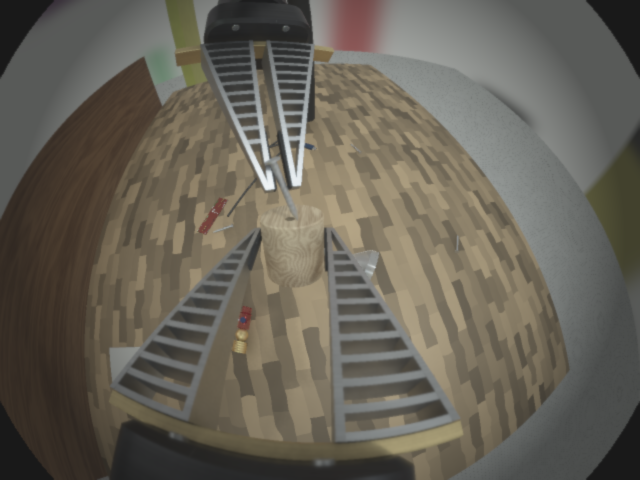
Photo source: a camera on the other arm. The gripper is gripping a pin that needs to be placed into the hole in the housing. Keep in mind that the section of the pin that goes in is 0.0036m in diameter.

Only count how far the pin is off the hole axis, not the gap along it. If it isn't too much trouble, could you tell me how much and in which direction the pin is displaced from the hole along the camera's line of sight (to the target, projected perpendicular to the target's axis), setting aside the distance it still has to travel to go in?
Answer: 3.2 mm toward the camera
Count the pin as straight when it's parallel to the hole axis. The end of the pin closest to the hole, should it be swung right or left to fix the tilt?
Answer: It should be swung left.
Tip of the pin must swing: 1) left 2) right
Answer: 1
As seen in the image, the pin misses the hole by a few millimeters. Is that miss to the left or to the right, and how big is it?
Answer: To the right, 4.1 mm
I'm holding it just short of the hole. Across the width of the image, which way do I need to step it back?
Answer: To the left.
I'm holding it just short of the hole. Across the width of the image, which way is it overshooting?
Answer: To the right.
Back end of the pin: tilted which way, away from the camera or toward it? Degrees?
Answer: Toward the camera, 6°
